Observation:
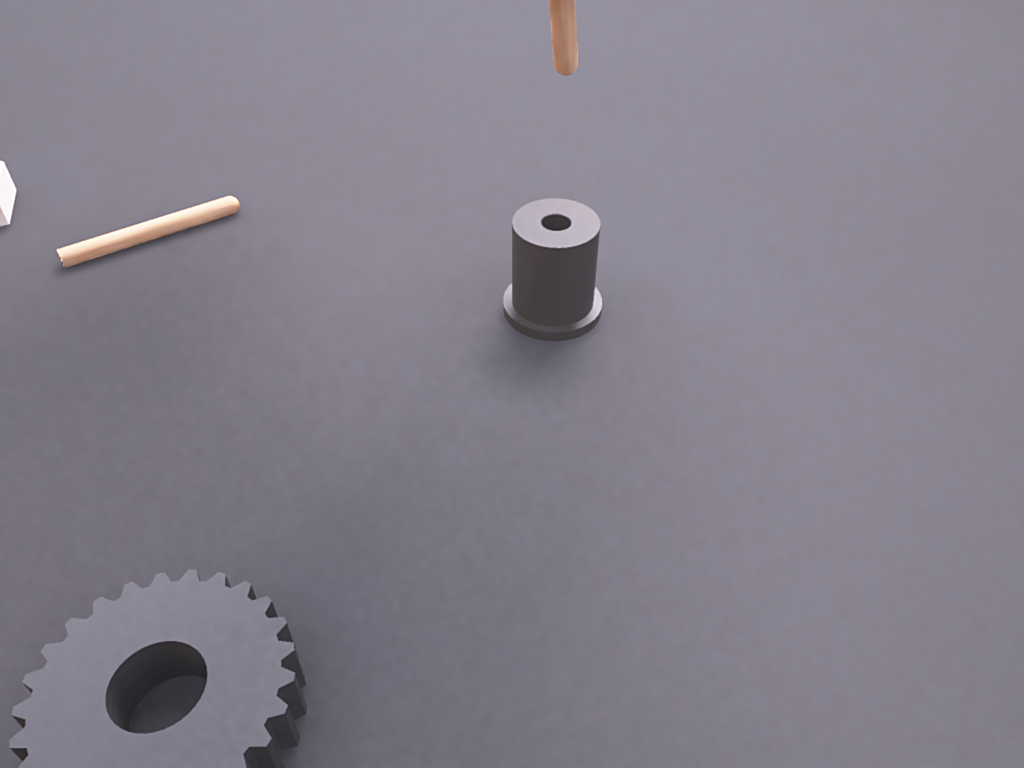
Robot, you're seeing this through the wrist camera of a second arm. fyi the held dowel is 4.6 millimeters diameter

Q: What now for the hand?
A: Tilt the held dowel's rear end 5° right and 16° away from the camera, pivoting on its tip. Move the held dowel 0.7 mm left and 2.4 mm toward the camera. Then push it straight in.
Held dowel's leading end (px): [566, 72]
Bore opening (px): [556, 222]
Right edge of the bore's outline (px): [571, 222]
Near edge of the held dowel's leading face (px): [566, 76]
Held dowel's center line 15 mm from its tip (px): [562, 2]
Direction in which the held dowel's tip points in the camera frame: [0.10, 0.50, 0.86]
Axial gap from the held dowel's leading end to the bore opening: 32.0 mm
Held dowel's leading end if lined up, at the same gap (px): [562, 77]
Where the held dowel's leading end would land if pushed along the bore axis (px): [559, 216]
